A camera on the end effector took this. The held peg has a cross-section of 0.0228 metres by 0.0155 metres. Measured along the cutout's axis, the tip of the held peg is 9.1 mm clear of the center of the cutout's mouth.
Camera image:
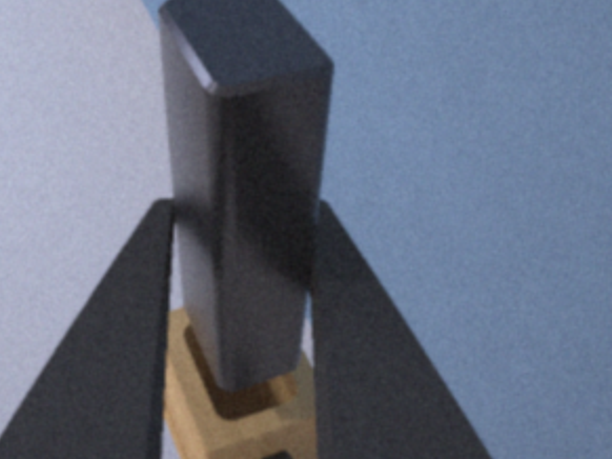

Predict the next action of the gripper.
It's lined up and straight, so guide it straight in.
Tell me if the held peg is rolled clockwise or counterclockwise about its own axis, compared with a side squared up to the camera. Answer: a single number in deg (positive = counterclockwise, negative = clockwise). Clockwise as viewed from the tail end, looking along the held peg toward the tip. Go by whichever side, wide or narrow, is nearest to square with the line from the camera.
+21.8
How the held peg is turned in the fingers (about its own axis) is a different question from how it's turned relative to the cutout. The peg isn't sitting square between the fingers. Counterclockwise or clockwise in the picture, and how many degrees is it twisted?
Counterclockwise, 21.8°
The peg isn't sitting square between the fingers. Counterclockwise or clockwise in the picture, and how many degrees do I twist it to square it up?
Clockwise, 21.8°
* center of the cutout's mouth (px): x=239, y=360
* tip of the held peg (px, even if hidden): x=240, y=333
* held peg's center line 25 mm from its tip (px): x=240, y=241
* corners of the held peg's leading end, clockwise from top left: x=184, y=301, x=253, y=280, x=298, y=367, x=225, y=392
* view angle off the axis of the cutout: 32.2 deg
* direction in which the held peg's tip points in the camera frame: [-0.01, 0.63, 0.78]
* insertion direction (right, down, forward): [-0.02, 0.63, 0.78]
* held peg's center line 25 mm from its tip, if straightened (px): x=241, y=241
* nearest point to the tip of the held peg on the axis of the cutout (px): x=239, y=333
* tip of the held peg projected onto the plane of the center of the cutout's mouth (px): x=239, y=360
